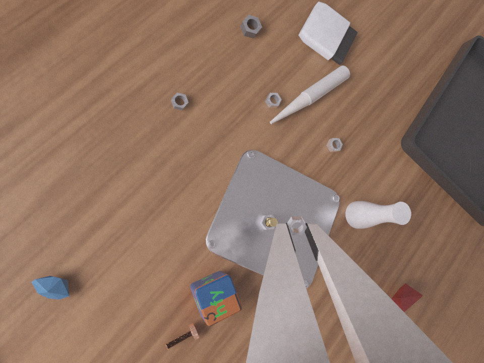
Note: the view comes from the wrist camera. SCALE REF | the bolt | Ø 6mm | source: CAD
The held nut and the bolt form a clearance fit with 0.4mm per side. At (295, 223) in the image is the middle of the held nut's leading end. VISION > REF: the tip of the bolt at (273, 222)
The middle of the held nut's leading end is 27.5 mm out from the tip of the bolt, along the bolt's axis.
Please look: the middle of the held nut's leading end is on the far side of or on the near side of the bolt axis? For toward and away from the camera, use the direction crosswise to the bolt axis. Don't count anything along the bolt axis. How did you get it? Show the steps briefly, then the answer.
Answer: Leading end at (295, 223), bolt at (273, 222)
Gap along the axis ≈ 27.5 mm
Pushed straight on, it lands at (277, 223)
Its miss has a component of 3.7 px to the far side
Scale that way ≈ 1.42 px/mm
Offset = 3.7 / 1.42 = 2.6 mm
Final answer: Far side
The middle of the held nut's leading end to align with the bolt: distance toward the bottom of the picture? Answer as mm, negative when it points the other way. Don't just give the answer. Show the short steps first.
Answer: Leading end at (295, 223), bolt at (273, 222)
Gap along the axis ≈ 27.5 mm
Pushed straight on, it lands at (277, 223)
Its miss has a component of 1.2 px toward the bottom of the picture
Scale that way ≈ 1.54 px/mm
Offset = 1.2 / 1.54 = 0.8 mm
Final answer: -0.8
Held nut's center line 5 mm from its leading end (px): (297, 227)
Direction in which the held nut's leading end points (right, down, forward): [-0.02, -0.35, 0.94]
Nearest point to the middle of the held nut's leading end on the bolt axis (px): (291, 222)
